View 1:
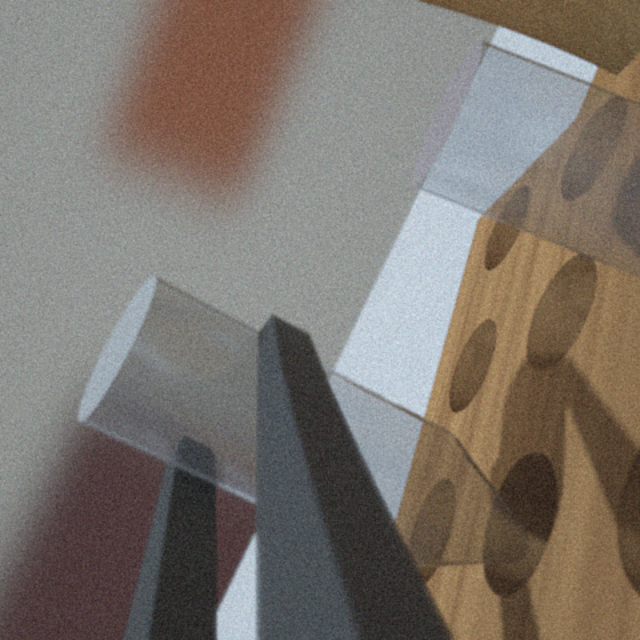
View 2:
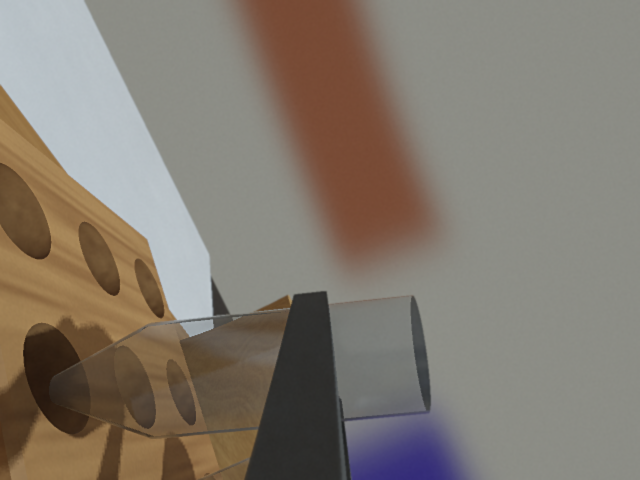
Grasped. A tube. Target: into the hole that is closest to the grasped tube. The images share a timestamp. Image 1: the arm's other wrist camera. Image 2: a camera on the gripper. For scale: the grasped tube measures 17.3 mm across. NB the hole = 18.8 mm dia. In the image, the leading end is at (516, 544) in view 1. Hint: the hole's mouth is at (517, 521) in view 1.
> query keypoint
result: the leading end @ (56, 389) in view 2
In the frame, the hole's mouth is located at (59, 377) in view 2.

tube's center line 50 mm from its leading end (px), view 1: (164, 370)
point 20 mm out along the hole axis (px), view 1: (373, 460)
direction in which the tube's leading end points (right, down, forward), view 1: [0.85, 0.47, 0.22]
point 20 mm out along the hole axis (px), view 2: (175, 329)
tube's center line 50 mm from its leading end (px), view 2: (380, 356)
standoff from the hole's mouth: 0.8 mm
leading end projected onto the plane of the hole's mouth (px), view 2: (51, 391)
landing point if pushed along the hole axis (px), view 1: (521, 546)
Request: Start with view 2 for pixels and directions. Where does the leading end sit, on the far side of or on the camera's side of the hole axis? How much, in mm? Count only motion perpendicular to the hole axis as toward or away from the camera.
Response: camera's side, 3.8 mm
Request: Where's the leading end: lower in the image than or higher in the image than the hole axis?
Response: lower
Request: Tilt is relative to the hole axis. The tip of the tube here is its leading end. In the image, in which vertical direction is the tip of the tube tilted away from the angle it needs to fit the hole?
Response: Up
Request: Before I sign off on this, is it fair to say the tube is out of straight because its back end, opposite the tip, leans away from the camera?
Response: No
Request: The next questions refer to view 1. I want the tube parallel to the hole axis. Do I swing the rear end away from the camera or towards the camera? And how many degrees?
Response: away, 16.6 degrees
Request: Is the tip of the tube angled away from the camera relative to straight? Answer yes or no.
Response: yes
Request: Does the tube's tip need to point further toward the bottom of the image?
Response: No
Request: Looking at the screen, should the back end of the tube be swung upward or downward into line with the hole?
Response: downward
